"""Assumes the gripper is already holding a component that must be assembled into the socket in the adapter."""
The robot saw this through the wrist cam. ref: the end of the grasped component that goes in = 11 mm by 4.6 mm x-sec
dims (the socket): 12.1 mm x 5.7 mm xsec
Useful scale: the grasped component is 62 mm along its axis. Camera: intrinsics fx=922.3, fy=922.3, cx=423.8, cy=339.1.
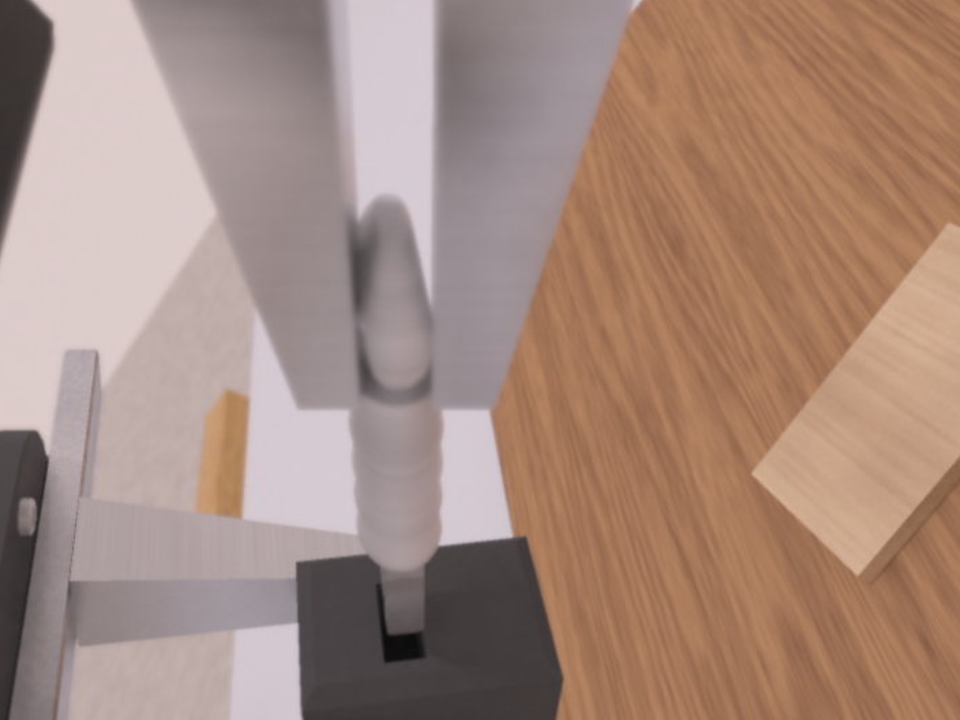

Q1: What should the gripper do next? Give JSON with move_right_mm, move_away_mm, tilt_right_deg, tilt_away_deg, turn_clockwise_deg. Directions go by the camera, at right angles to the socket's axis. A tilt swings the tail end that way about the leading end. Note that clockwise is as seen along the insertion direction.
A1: {"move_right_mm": -0.2, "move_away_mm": -0.2, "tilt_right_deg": 0, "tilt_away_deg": 0, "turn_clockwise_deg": 0}
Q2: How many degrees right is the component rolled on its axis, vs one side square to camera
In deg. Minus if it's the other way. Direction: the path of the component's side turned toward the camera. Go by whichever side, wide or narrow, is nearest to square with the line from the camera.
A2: +5
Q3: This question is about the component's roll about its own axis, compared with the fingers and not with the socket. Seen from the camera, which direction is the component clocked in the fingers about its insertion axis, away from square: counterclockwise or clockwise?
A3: counterclockwise
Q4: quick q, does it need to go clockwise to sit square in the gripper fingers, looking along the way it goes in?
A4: yes
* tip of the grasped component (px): (401, 606)
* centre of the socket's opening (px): (400, 619)
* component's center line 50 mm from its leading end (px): (393, 317)
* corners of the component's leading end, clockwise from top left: (385, 581), (410, 578), (417, 632), (391, 635)
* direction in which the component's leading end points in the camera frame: [0.00, 0.75, 0.66]
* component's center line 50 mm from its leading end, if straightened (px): (390, 318)
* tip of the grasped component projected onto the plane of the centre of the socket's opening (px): (401, 618)
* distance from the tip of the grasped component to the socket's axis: 0.2 mm
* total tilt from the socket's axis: 0 deg
